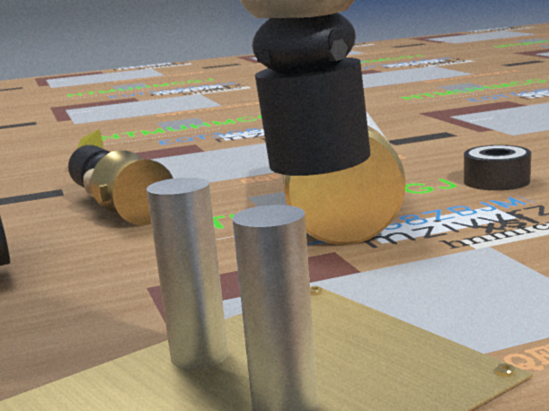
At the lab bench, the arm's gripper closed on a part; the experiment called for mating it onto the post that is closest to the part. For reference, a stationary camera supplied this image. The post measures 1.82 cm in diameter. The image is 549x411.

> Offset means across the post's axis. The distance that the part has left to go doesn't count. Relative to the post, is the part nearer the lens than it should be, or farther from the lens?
Nearer
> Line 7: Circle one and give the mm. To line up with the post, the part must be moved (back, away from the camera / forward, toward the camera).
Back, away from the camera, 8 mm
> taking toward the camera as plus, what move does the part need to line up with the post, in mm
-8 mm
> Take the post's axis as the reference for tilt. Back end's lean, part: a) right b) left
b
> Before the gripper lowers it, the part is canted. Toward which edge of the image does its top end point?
Left
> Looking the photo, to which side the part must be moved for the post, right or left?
Left
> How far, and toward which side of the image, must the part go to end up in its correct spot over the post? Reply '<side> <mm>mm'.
left 13mm
